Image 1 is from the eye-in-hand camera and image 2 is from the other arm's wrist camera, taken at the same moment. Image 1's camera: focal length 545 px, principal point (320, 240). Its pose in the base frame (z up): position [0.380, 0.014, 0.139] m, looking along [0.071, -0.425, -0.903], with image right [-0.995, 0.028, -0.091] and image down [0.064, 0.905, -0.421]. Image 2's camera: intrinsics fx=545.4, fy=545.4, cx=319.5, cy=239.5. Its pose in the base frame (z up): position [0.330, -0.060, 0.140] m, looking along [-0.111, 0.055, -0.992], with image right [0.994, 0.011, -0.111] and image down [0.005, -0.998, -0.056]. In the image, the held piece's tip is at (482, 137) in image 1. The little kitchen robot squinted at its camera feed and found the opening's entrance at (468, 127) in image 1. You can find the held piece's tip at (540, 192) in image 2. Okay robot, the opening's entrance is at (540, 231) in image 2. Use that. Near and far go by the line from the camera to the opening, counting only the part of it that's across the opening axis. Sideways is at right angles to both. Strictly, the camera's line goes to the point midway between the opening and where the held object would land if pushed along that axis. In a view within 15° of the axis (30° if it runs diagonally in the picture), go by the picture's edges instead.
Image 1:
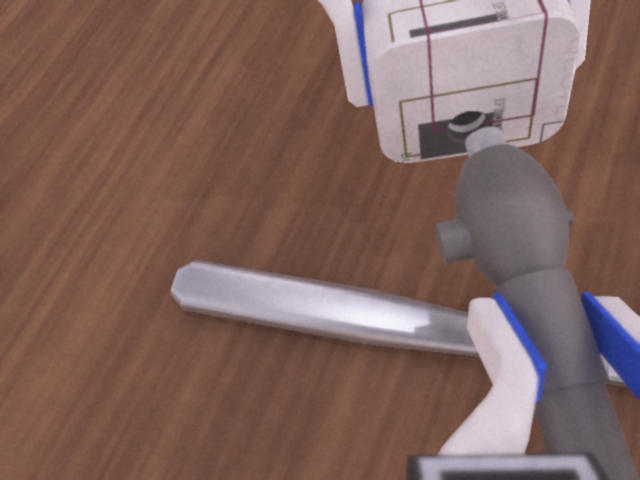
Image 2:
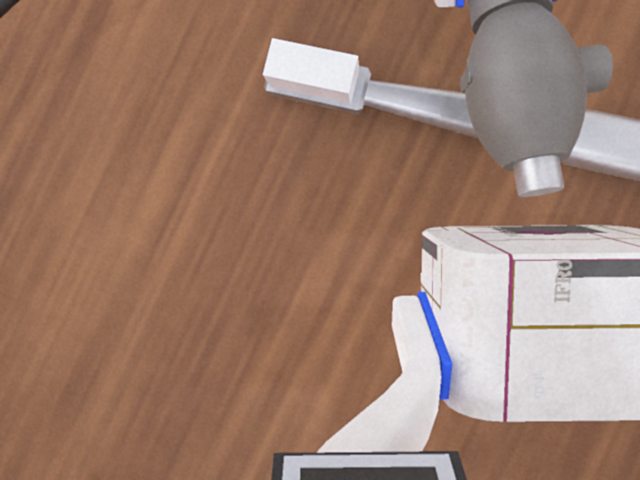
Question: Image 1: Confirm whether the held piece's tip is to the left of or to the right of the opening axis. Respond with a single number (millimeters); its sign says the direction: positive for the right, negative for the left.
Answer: +2.2
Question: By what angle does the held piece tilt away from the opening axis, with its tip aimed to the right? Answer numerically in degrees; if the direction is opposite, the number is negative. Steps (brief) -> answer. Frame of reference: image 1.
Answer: Tip at (482, 137)
50 mm back along its center line: (572, 408)
If it were straight, that would be at (552, 393)
The difference has a component of 18.5 px to the right
At about 7.37 px/mm, that's 18.5 / 7.37 = 2.5 mm
Its back end leans asin(2.5 / 50) = 3° that way, so its tip points to the left
So: -3
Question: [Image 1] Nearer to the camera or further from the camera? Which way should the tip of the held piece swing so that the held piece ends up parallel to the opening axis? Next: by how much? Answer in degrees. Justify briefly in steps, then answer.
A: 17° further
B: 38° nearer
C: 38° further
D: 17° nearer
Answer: If it were straight, the held piece would be seen about 45° from end-on
It's seen about 62° from end-on
Its back end leans 62 - 45 = 17° further from the camera, so its tip points nearer to the camera
So: A
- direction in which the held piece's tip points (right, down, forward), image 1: [-0.16, -0.91, 0.38]
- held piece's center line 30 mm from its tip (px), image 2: (511, 15)
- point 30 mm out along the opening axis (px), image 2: (549, 43)
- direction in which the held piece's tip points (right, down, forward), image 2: [0.11, 0.99, -0.12]
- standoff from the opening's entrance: 6.7 mm
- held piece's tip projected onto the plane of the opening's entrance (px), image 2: (538, 234)
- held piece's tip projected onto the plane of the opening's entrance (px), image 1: (476, 113)
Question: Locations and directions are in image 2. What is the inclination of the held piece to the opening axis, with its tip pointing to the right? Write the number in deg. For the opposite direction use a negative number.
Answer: +11
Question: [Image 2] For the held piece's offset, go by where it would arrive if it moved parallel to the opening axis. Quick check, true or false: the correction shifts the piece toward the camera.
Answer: False
